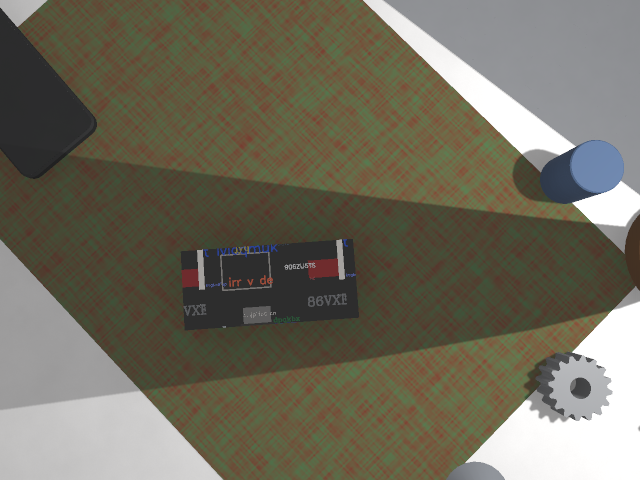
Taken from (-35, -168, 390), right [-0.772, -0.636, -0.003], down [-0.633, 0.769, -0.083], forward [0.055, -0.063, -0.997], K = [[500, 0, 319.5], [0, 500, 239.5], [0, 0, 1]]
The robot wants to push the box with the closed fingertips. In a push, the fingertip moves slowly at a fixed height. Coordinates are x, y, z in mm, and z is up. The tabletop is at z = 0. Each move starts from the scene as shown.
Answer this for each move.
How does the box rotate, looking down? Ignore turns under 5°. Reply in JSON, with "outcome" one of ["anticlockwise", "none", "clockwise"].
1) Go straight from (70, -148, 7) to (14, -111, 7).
{"outcome": "anticlockwise"}
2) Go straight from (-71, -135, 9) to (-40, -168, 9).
{"outcome": "anticlockwise"}
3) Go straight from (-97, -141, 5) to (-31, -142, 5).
{"outcome": "anticlockwise"}
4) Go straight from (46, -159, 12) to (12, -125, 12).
{"outcome": "anticlockwise"}
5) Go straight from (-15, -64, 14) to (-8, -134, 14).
{"outcome": "clockwise"}
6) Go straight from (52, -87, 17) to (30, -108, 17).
{"outcome": "none"}
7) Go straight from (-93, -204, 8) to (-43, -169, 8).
{"outcome": "none"}
